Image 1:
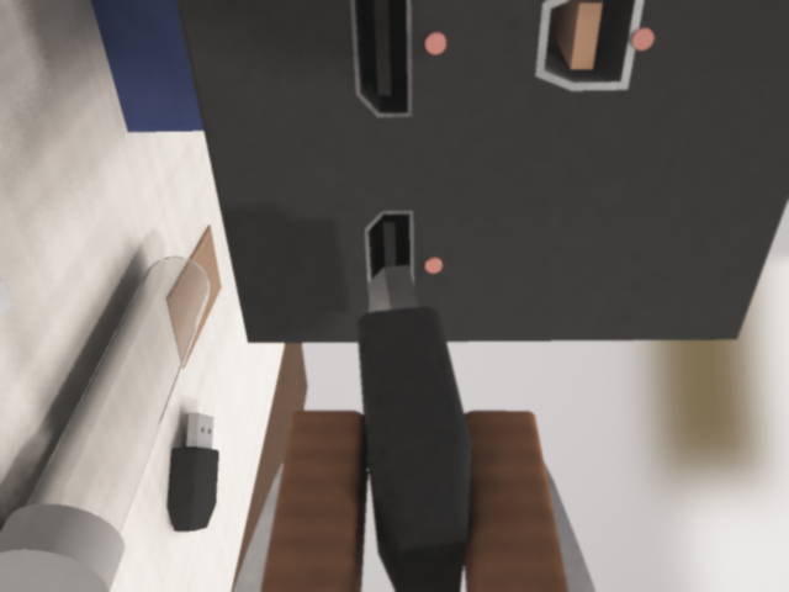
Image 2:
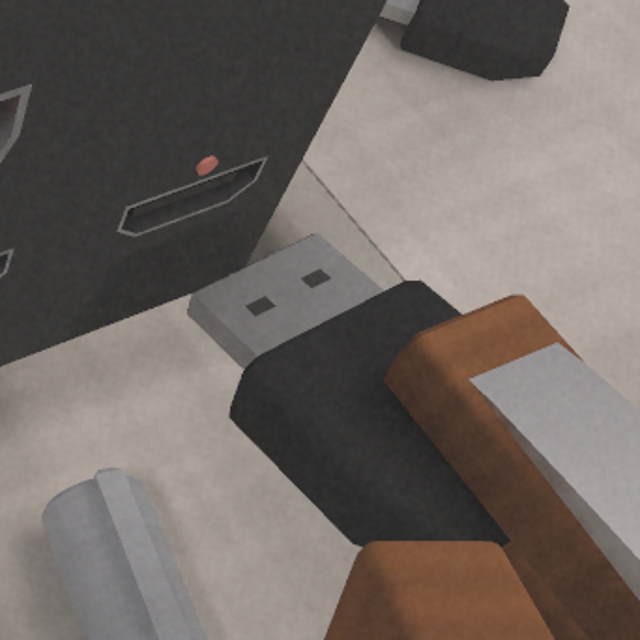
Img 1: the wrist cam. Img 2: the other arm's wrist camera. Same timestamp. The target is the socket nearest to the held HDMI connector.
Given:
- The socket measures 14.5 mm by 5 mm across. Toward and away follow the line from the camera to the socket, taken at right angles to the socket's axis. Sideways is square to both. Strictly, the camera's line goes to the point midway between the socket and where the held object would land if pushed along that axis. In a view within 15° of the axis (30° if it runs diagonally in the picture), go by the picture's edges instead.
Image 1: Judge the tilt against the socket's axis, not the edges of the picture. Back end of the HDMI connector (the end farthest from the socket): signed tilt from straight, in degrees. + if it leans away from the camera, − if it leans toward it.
4.9°
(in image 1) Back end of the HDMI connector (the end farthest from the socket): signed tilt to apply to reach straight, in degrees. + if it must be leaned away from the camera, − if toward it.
-4.9°
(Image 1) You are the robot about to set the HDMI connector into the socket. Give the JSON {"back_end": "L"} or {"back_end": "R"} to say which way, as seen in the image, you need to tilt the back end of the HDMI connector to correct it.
{"back_end": "L"}
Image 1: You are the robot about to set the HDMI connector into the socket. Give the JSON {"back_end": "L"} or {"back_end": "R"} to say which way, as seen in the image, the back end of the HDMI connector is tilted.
{"back_end": "R"}
